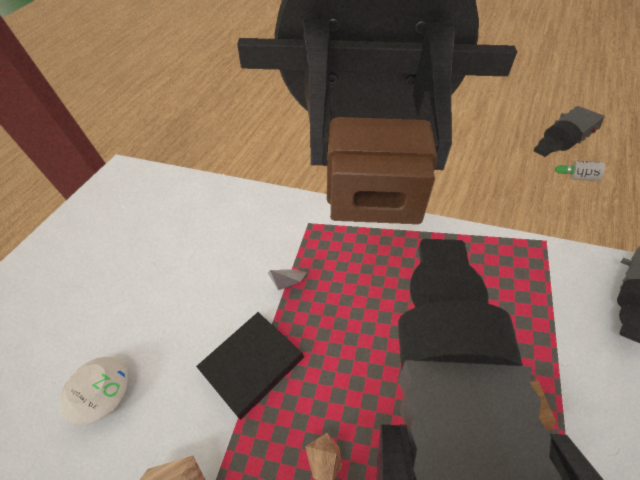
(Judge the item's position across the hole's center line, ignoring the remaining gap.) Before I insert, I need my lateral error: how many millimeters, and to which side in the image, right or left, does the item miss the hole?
16.8 mm, right
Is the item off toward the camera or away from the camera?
away from the camera
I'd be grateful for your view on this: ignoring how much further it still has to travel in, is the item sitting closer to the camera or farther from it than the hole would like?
farther
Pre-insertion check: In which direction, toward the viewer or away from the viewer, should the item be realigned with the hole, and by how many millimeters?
Toward the viewer, 14.1 mm
